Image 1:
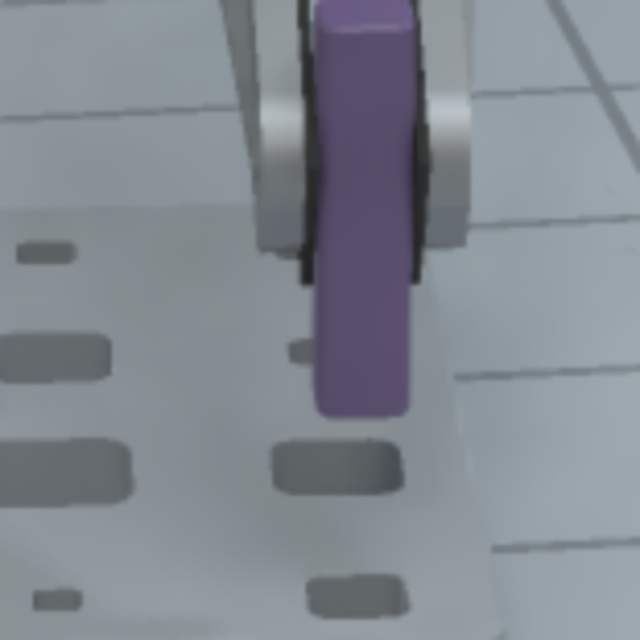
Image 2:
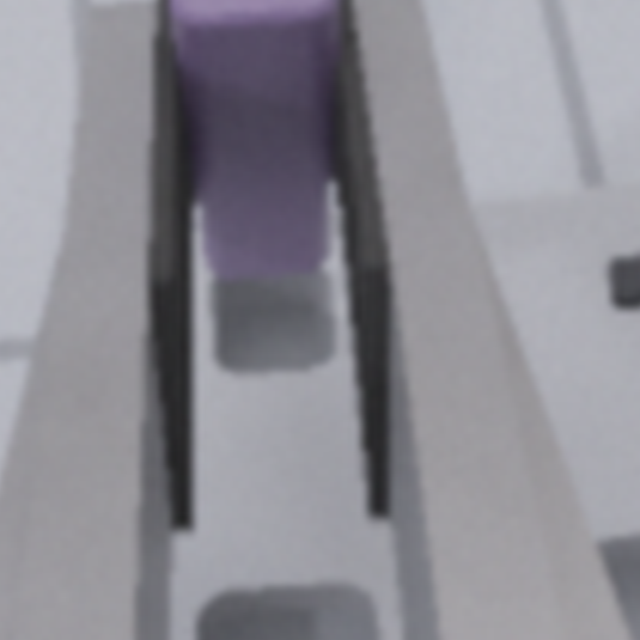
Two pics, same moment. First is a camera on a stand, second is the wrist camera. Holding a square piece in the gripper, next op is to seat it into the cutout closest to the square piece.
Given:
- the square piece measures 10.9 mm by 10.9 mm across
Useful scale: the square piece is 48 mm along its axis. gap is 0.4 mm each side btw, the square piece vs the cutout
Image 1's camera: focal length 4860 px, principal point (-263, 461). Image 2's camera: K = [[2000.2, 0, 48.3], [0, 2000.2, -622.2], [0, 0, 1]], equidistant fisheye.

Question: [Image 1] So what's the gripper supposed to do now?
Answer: It's lined up and straight, so slide it straight in.
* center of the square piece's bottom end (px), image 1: (360, 401)
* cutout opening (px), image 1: (356, 595)
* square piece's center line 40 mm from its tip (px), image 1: (363, 79)
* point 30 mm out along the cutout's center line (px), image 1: (359, 365)
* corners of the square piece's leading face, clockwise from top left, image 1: (316, 384), (399, 382), (406, 417), (321, 419)
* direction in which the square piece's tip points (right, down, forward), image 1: [0.05, 0.90, 0.43]
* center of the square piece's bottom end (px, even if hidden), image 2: (265, 220)
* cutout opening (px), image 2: (272, 315)
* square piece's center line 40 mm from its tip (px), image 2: (254, 5)
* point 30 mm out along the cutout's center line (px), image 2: (266, 200)
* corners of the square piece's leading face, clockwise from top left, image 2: (206, 173), (319, 165), (326, 269), (210, 276)
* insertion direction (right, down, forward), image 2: [0.11, 0.72, 0.69]
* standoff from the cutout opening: 2.54 cm
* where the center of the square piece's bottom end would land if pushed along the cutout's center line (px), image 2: (270, 316)
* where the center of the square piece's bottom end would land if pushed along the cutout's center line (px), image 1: (358, 595)
